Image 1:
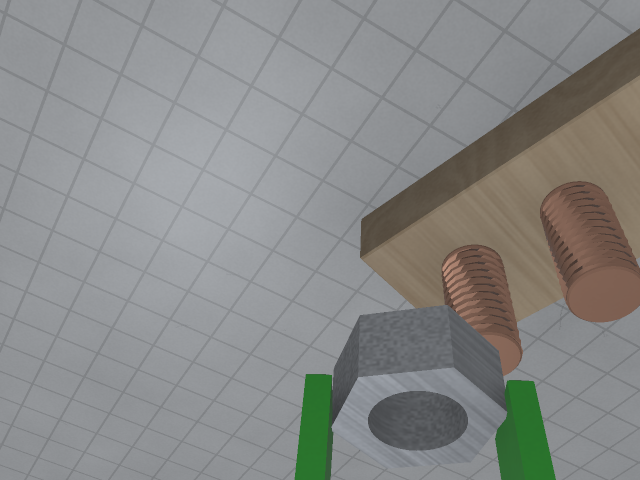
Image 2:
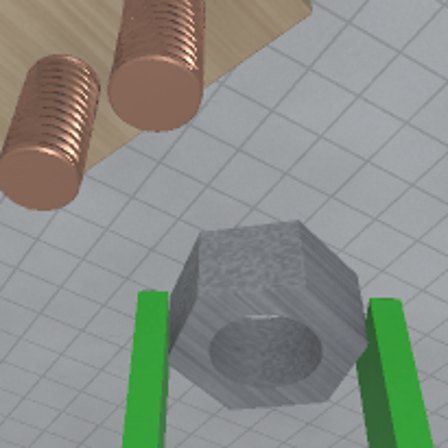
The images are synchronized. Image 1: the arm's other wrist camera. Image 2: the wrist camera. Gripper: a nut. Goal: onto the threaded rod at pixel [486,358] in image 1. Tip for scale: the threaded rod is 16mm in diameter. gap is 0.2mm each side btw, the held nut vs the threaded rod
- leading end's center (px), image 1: (414, 358)
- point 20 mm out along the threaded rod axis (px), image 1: (498, 434)
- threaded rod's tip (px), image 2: (154, 96)
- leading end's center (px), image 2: (261, 283)
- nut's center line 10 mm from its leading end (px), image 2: (264, 333)
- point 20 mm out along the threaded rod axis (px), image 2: (145, 176)
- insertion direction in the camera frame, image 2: [0.06, -0.62, 0.79]
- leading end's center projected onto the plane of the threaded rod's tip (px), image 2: (257, 197)
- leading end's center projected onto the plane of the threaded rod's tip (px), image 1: (410, 282)

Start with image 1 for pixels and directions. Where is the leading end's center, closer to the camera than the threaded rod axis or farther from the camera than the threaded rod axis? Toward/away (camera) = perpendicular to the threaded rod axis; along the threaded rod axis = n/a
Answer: closer

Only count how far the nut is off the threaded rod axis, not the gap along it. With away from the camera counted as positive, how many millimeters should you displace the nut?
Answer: 24.2 mm

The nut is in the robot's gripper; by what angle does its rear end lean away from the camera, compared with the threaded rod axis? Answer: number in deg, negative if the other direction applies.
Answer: 2

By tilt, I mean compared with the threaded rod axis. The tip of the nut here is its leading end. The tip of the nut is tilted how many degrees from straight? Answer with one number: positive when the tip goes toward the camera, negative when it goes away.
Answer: +2°

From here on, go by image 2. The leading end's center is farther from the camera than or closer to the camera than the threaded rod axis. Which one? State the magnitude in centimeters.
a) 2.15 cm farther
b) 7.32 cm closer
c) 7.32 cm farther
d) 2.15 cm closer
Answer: a

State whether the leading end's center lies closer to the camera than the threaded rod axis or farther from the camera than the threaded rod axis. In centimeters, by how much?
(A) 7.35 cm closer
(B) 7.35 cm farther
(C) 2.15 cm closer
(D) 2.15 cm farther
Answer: D
